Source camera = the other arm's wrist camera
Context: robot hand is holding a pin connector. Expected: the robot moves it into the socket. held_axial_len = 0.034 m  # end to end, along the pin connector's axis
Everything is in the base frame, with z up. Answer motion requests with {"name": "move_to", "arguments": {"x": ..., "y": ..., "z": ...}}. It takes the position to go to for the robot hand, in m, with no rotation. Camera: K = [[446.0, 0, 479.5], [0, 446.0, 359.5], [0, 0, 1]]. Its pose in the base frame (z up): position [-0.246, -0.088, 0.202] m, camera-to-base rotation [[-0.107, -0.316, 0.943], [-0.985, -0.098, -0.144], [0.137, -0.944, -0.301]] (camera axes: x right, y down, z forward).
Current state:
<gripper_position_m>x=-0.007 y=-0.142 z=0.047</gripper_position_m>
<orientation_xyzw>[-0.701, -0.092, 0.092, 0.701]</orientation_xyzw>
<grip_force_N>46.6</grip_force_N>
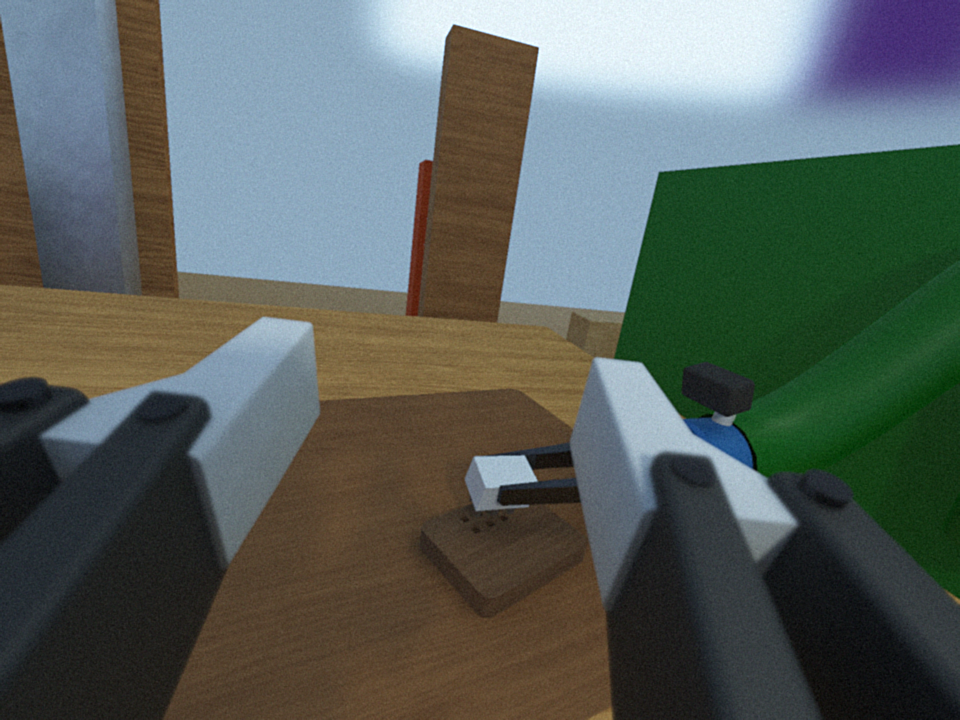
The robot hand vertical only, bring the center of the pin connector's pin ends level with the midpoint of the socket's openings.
{"name": "move_to", "arguments": {"x": -0.007, "y": -0.142, "z": 0.039}}
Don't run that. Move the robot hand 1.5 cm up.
{"name": "move_to", "arguments": {"x": -0.007, "y": -0.142, "z": 0.062}}
